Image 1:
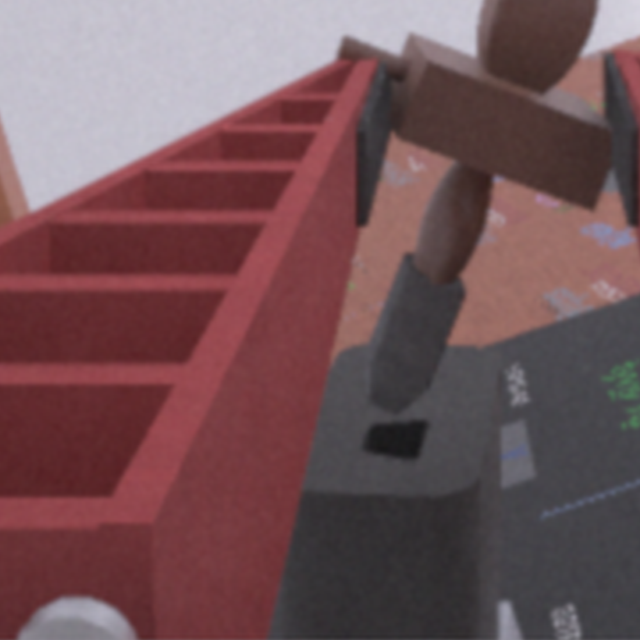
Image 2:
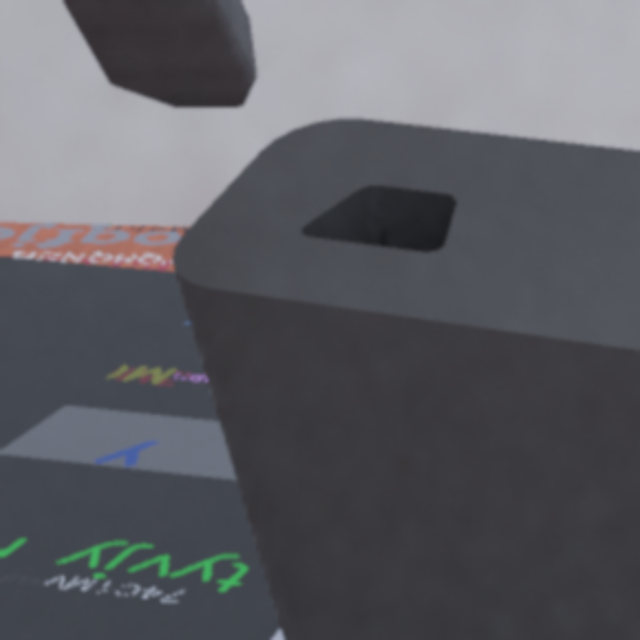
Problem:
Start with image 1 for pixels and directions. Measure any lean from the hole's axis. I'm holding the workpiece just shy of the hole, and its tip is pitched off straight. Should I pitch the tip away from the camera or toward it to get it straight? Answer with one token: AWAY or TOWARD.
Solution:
AWAY
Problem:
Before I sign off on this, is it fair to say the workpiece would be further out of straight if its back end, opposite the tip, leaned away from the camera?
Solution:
Yes
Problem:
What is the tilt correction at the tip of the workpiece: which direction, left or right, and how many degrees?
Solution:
Right, 22°
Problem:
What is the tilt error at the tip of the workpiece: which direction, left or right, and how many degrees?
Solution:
Left, 22°
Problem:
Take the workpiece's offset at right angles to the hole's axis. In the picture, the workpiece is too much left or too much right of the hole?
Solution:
Too much left
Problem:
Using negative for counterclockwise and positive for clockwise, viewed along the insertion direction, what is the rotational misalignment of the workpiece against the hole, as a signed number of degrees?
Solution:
-12°
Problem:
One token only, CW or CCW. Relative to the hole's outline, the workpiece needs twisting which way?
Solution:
CW
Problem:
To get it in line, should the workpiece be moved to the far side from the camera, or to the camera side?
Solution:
To the far side from the camera, 14.0 mm.
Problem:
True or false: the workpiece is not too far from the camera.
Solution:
True
